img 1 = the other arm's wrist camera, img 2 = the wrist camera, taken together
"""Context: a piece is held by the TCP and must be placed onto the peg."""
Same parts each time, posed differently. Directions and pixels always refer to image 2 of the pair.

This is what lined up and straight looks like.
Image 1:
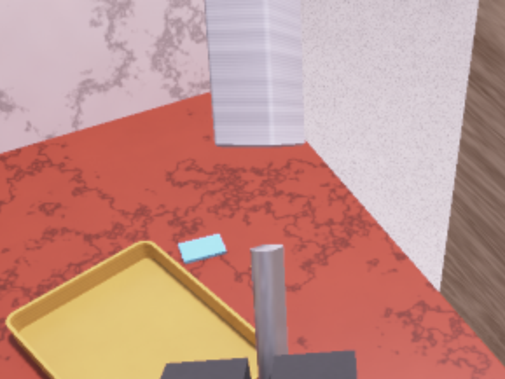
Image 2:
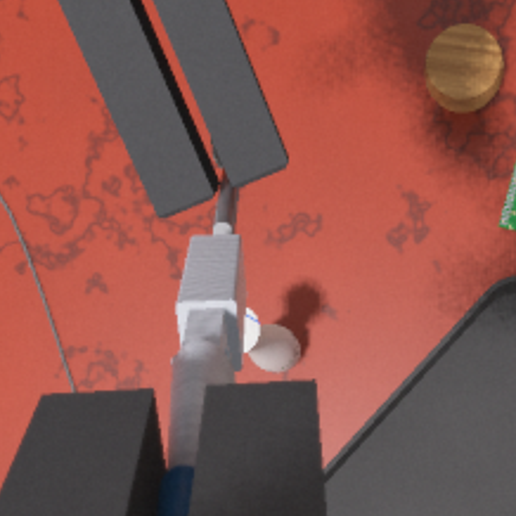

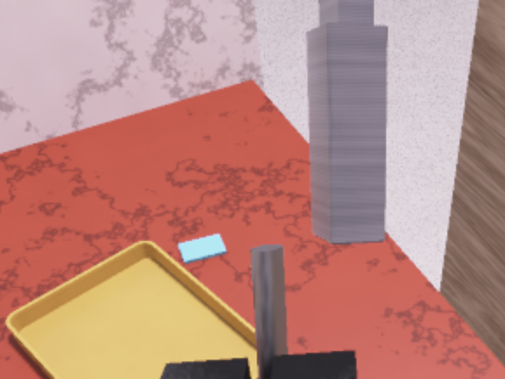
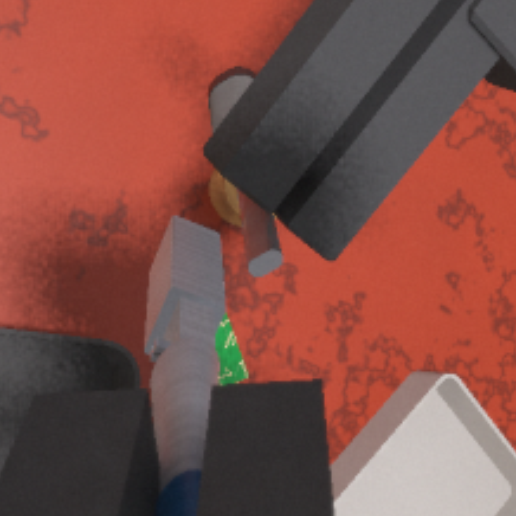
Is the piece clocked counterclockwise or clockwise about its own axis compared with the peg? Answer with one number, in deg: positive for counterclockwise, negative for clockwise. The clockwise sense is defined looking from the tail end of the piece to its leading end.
+36
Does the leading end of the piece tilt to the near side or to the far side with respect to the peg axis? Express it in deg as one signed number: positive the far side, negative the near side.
0
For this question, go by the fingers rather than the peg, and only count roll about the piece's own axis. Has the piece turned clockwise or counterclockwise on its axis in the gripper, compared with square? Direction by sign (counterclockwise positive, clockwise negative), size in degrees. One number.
-28
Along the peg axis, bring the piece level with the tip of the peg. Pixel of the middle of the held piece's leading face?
(184, 253)

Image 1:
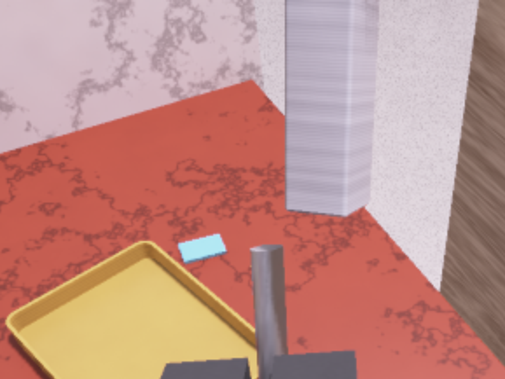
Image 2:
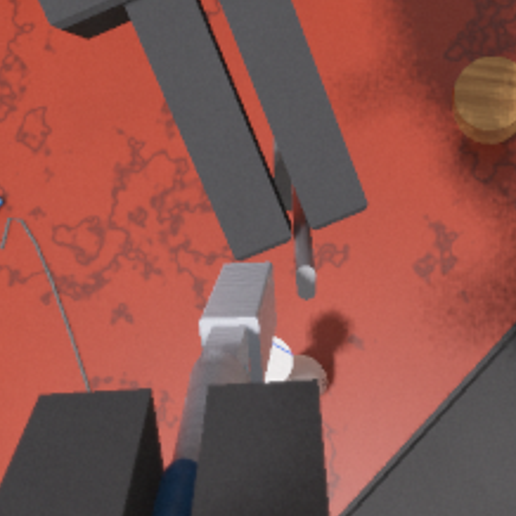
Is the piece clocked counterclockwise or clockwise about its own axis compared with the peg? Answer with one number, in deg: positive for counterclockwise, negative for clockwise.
0
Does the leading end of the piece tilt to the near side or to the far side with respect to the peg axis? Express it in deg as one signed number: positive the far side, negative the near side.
+3
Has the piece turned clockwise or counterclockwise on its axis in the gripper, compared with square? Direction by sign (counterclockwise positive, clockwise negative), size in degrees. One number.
0
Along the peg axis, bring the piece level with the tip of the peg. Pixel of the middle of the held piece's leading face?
(251, 282)
